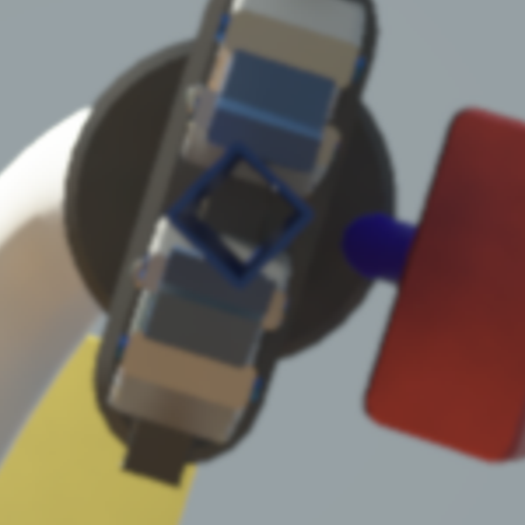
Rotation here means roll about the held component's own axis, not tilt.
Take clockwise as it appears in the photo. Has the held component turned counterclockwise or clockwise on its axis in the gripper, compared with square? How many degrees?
26° clockwise

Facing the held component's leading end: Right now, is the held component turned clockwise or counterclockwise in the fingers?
Clockwise
